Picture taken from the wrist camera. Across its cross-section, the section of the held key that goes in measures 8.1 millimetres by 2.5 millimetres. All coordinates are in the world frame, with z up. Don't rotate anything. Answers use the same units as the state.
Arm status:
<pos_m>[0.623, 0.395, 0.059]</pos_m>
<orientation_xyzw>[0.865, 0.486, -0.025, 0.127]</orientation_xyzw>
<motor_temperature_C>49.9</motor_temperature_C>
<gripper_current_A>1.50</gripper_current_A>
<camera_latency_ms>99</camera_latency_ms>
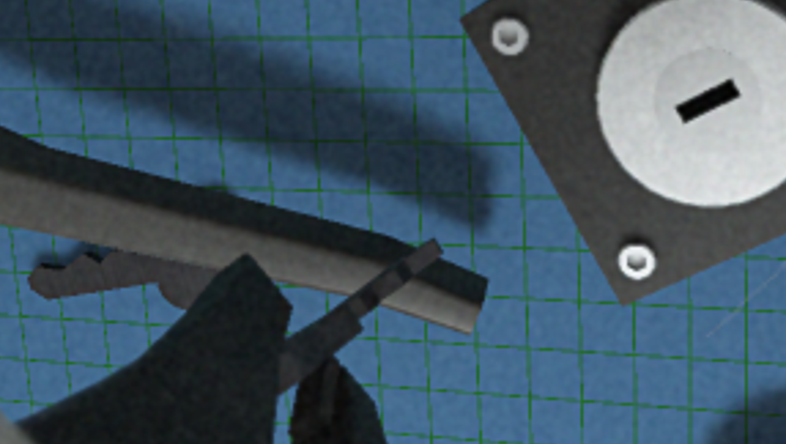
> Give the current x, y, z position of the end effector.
[0.623, 0.395, 0.059]
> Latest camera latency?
99 ms
